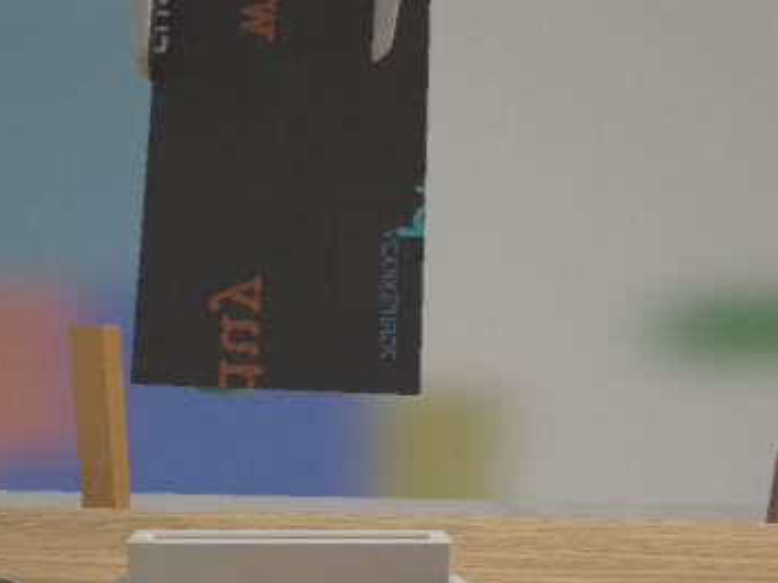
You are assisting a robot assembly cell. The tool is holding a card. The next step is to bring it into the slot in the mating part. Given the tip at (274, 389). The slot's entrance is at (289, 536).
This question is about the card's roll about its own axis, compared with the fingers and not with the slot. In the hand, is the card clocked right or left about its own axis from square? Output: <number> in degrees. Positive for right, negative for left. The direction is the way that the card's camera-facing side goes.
-9.0

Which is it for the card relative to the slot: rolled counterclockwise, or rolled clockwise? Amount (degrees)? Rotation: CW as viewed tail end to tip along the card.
1.6 deg clockwise

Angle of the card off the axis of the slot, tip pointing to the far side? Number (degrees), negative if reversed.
-20.1

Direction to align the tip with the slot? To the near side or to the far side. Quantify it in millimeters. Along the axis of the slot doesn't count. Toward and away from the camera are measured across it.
6.7 mm to the far side

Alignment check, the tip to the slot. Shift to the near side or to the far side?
Far side
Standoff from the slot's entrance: 29.8 mm
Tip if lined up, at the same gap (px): (289, 388)
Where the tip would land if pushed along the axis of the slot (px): (275, 544)
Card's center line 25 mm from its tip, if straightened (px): (273, 246)
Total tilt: 20.3 deg
